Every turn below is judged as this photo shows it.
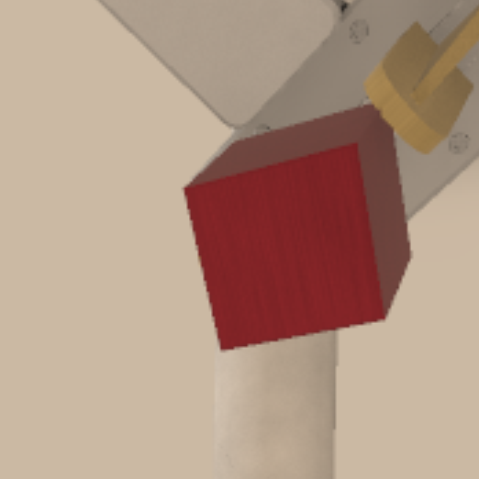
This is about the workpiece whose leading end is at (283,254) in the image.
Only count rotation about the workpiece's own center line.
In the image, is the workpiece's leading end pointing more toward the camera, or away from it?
toward

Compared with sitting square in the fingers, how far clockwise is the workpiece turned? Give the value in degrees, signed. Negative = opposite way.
32
